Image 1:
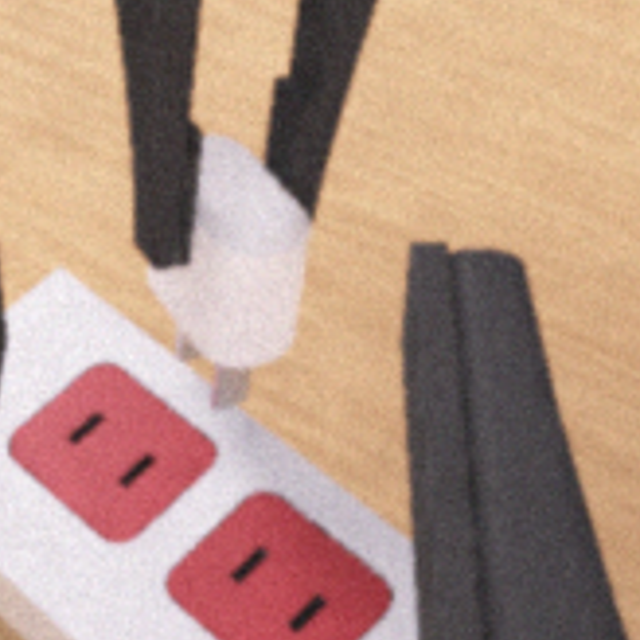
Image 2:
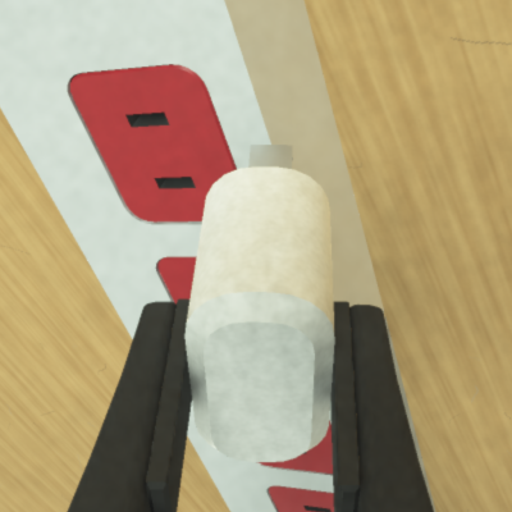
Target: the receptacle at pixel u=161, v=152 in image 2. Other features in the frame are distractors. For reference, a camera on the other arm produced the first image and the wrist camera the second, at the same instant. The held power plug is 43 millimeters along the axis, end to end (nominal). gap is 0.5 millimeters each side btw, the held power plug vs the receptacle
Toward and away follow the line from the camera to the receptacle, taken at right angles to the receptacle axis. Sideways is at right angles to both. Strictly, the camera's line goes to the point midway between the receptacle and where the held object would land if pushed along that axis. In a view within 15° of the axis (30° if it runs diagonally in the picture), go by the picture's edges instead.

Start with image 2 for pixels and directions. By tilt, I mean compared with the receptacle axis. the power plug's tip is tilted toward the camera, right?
no
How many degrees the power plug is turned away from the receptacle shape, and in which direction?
15° clockwise
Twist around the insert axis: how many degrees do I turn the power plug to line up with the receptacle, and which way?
15°, counterclockwise
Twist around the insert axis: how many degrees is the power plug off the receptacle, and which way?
15°, clockwise
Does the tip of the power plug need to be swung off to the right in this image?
Yes.
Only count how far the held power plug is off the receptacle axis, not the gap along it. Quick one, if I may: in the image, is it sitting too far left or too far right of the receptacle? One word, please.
right
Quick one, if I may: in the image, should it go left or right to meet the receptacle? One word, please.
left
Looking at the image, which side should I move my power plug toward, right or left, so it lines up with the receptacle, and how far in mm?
Left, 17.5 mm
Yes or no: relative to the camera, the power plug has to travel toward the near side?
No
